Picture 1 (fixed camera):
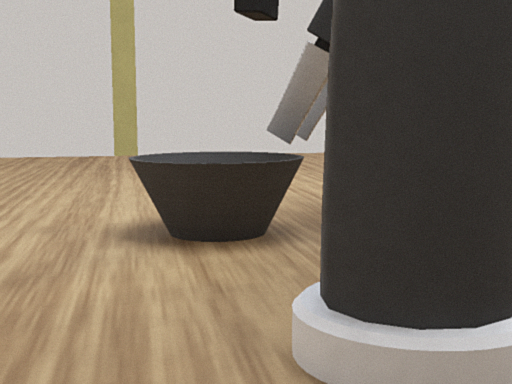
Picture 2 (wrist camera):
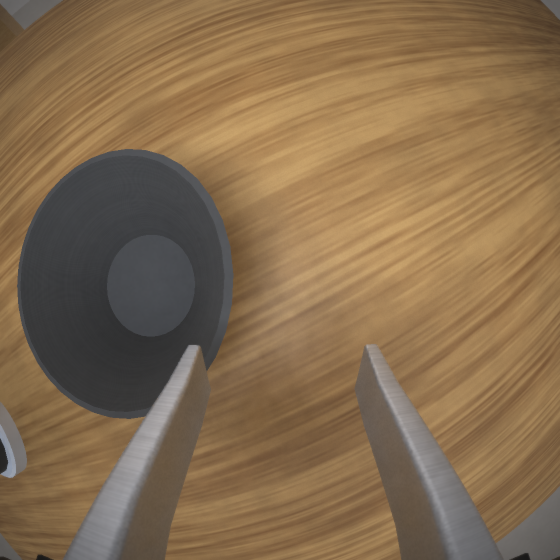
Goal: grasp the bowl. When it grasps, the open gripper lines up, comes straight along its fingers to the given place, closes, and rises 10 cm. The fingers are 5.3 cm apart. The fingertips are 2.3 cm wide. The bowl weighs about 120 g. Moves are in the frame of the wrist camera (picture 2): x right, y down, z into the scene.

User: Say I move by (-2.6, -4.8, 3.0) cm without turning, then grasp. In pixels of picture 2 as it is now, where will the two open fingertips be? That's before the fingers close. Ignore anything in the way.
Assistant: (167, 242) and (283, 239)

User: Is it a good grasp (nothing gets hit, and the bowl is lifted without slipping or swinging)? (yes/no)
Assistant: no

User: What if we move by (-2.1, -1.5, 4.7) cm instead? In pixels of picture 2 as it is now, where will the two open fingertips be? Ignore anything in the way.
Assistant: (189, 311) and (292, 312)

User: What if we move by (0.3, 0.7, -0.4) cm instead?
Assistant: (212, 394) and (368, 392)

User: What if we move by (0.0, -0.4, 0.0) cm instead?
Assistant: (205, 359) and (359, 358)

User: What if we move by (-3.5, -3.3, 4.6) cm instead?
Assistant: (163, 275) and (263, 274)

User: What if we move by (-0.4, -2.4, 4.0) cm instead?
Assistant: (217, 294) and (329, 294)

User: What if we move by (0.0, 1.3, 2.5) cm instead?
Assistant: (221, 380) and (342, 379)

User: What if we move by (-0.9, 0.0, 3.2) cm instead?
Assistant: (204, 348) and (321, 348)
